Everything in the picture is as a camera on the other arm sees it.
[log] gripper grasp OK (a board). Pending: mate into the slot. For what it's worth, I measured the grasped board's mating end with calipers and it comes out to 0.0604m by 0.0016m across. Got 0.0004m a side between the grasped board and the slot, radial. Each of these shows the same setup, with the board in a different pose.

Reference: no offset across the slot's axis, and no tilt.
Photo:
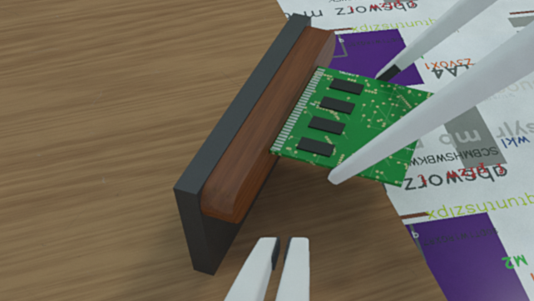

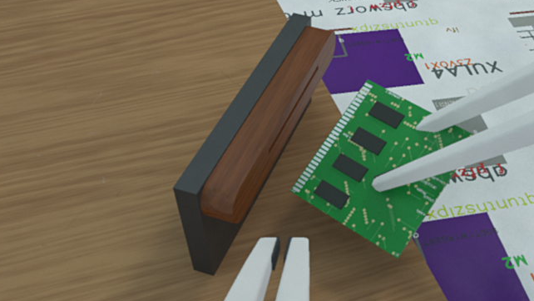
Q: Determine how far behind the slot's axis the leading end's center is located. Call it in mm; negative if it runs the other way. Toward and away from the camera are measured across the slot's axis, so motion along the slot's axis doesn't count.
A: 0.5

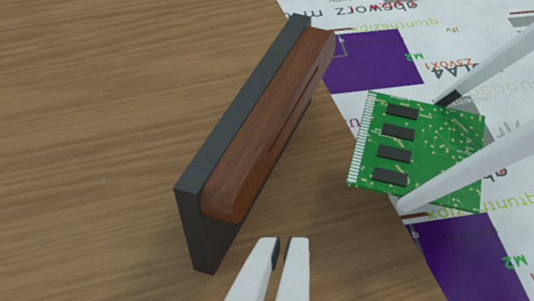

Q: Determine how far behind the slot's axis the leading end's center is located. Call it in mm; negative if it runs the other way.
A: 4.5

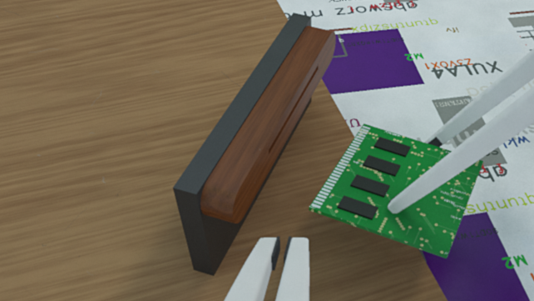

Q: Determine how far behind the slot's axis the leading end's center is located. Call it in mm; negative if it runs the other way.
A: -10.3

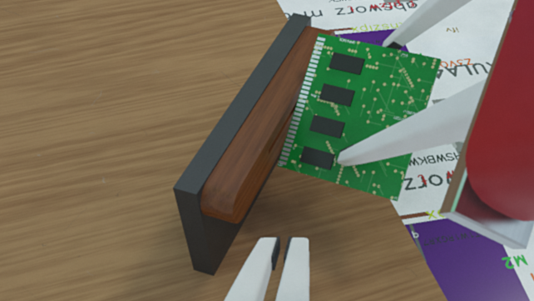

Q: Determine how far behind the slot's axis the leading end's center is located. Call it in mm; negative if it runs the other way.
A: -2.0

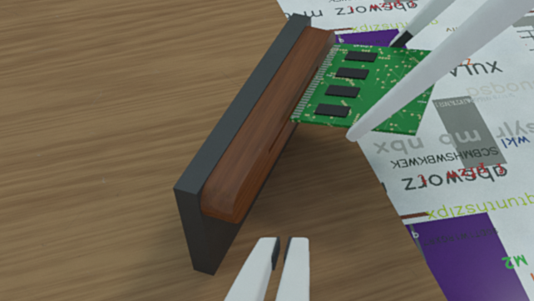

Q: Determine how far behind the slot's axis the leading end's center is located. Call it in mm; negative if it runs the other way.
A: 17.9

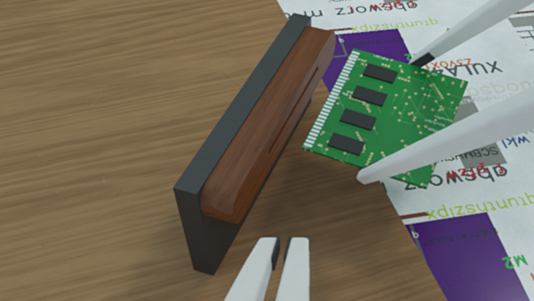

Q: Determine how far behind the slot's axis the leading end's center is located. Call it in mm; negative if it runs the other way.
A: 8.9

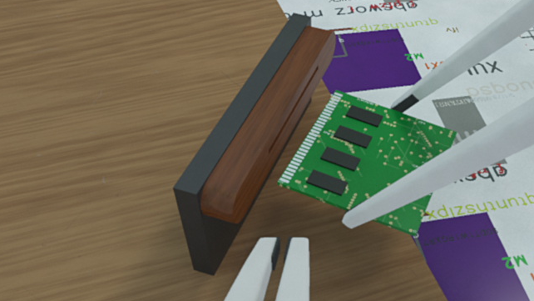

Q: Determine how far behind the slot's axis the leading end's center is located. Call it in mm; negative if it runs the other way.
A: -18.1
